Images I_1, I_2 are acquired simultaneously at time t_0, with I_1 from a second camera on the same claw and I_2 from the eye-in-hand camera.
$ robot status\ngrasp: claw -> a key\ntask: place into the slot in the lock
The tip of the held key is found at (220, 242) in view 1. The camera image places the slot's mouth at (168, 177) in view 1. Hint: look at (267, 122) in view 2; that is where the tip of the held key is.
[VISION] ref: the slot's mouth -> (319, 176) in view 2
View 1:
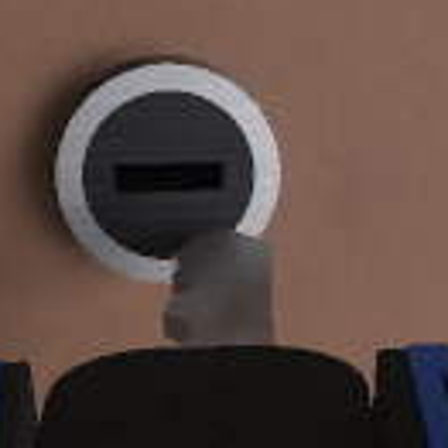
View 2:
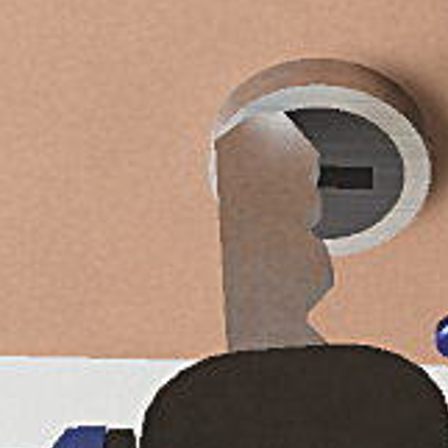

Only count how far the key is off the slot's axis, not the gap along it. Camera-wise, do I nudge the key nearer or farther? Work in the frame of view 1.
nearer
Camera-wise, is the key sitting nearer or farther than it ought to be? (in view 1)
farther
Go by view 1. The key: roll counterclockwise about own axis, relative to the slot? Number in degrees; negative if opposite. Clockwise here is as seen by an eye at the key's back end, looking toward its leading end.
1
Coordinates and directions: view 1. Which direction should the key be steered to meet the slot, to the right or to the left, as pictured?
It should be steered to the left.
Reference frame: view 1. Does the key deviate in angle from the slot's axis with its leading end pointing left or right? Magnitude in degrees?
right, 6°
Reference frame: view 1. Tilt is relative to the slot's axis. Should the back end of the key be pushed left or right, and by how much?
Right, 6°
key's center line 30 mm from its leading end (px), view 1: (209, 386)
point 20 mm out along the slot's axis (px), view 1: (182, 256)
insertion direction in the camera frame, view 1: [-0.08, -0.47, 0.88]
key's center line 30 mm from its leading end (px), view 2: (292, 397)
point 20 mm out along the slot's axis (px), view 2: (312, 348)
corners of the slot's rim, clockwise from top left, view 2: (265, 164), (373, 166), (372, 188), (265, 186)
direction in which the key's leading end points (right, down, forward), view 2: [-0.08, -0.82, 0.56]
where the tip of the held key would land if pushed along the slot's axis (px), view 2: (267, 120)
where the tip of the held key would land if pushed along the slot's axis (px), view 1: (220, 241)
